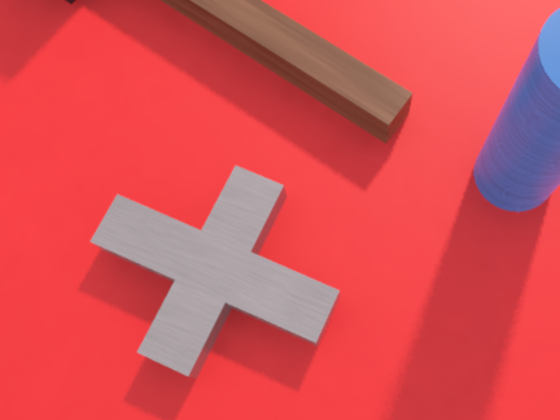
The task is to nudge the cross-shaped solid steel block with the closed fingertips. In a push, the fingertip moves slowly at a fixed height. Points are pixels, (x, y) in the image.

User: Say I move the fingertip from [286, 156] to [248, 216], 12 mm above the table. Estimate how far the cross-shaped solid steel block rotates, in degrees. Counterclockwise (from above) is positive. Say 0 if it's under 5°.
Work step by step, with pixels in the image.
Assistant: In the image, it goes mostly down.
The center of mass is at [216, 269].
The push's line passes through the center of mass.
Pushing down, through the center of mass, slides it with almost no turn.
Answer: 0
